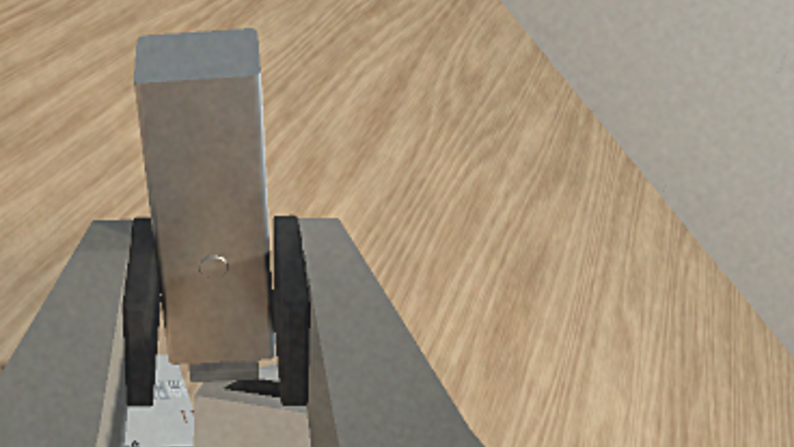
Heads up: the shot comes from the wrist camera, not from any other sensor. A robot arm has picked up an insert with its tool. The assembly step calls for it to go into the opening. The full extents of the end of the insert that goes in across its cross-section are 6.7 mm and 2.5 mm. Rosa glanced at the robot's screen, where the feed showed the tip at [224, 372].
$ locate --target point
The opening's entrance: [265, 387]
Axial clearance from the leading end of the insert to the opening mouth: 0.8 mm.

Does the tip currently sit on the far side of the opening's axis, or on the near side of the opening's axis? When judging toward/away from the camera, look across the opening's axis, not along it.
Far side
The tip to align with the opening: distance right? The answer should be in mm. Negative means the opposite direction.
4.0
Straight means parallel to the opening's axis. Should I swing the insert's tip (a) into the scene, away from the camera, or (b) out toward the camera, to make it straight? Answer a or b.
b
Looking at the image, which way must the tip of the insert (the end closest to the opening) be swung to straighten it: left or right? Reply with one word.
left
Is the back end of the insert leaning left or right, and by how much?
Left, 5°
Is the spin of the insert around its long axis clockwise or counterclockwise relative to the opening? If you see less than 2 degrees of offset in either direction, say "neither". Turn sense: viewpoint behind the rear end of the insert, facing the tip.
Counterclockwise
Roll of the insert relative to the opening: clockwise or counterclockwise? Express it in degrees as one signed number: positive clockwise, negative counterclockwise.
-16
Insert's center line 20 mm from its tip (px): [210, 208]
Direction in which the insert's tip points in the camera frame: [0.08, 0.81, 0.58]
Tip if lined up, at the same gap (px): [266, 379]
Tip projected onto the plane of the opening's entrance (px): [224, 379]
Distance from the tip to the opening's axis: 4.2 mm
